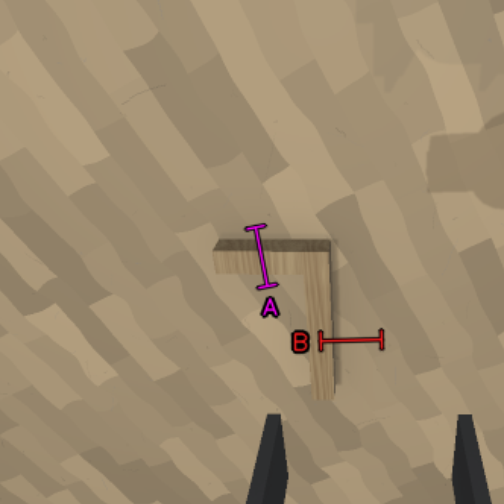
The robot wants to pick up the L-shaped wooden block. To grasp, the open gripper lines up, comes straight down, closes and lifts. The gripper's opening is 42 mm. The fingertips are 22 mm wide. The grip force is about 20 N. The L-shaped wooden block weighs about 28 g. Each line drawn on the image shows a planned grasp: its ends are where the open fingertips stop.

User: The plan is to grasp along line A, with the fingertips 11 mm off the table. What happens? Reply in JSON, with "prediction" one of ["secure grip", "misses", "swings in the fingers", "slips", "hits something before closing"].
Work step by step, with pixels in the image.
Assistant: Open fingertips: (255, 227) and (267, 286)
Way in: clear.
The fingers overlap it by 6 mm from their tips.
Width at the pads: 17 mm
Once gripped, the pads press on it head-on.
Weight: about 28 g
Center of mass: (302, 304), 43 mm horizontally from the middle of where it's gripped
The pads can hold that.
Answer: {"prediction": "secure grip"}
